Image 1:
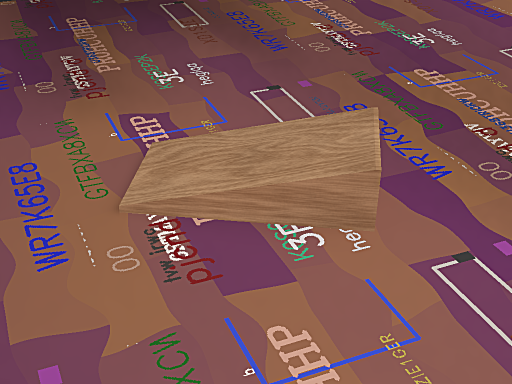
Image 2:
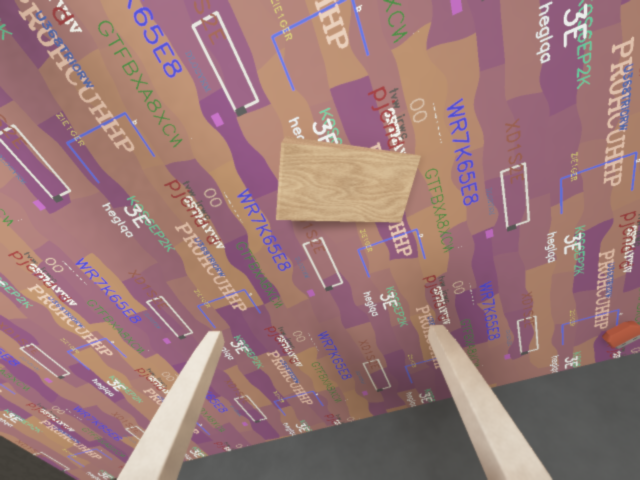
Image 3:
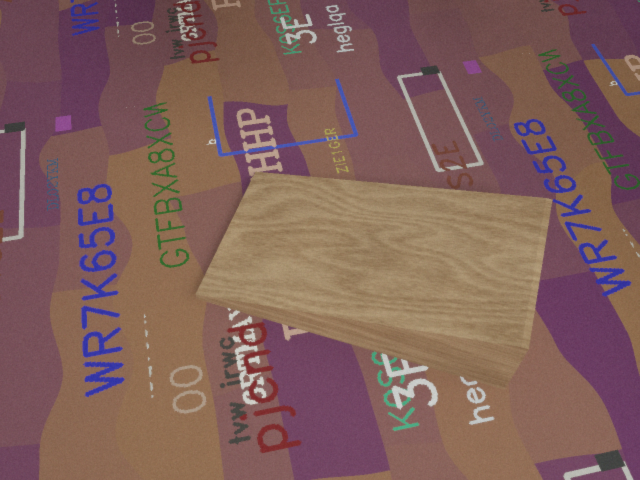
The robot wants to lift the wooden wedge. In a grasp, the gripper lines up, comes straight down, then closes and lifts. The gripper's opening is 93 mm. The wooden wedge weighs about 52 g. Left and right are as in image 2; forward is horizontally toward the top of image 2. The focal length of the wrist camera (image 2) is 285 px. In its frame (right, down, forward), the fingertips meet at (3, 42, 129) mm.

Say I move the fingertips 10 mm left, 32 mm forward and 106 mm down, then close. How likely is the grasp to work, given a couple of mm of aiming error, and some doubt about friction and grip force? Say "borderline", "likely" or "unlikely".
unlikely
